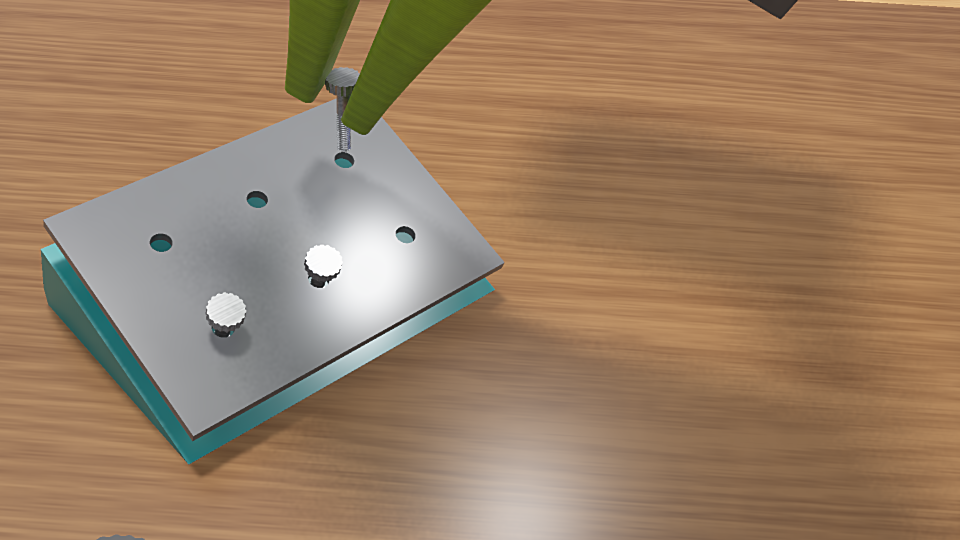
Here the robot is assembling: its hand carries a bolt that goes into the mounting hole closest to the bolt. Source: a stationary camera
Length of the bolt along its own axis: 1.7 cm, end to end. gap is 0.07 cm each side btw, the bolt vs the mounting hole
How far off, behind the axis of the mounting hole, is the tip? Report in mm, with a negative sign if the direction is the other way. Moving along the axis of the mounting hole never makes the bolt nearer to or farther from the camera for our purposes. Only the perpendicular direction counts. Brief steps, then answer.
Tip at (344, 147), mounting hole at (344, 160)
Gap along the axis ≈ 7.7 mm
Pushed straight in, it lands at (337, 170)
Its miss has a component of 11.8 px toward the viewer
Scale that way ≈ 3.64 px/mm
Offset = 11.8 / 3.64 = 3.2 mm
Answer: -3.2
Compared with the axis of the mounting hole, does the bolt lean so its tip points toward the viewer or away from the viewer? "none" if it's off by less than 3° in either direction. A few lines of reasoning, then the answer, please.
Tip at (344, 147)
10 mm back along its center line: (343, 107)
If it were straight, that would be at (352, 116)
The difference has a component of 8.0 px away from the viewer
At about 3.74 px/mm, that's 8.0 / 3.74 = 2.1 mm
Its tail end leans asin(2.1 / 10) = 12° that way, so its tip points toward the viewer
Answer: toward
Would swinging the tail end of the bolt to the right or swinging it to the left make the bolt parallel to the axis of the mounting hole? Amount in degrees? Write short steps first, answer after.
Tip at (344, 147)
10 mm back along its center line: (343, 107)
If it were straight, that would be at (352, 116)
The difference has a component of 10.9 px to the left
At about 5.05 px/mm, that's 10.9 / 5.05 = 2.2 mm
Its tail end leans asin(2.2 / 10) = 13° that way, so its tip points to the right
Answer: right, 13°
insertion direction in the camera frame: [-0.26, 0.54, 0.80]
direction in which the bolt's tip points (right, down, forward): [-0.07, 0.74, 0.67]
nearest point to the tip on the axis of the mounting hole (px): (350, 137)
